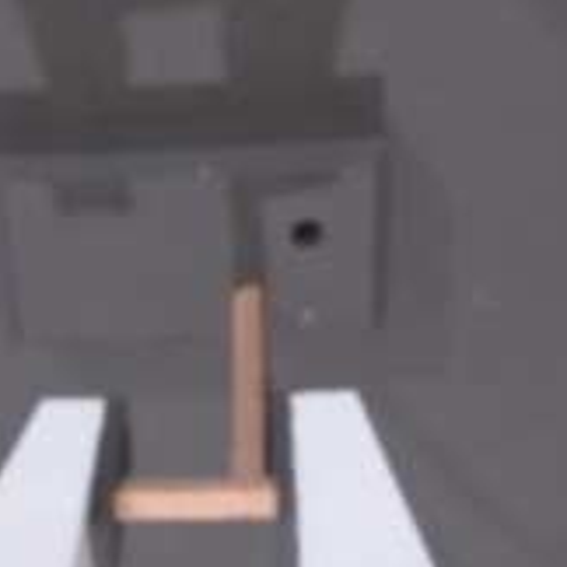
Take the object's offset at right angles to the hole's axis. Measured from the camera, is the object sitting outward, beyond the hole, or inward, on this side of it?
Outward
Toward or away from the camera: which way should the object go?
Toward the camera
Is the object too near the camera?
No
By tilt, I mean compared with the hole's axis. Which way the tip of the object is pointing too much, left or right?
It points too much to the right.
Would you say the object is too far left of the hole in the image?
Yes
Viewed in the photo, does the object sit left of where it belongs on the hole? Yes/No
Yes
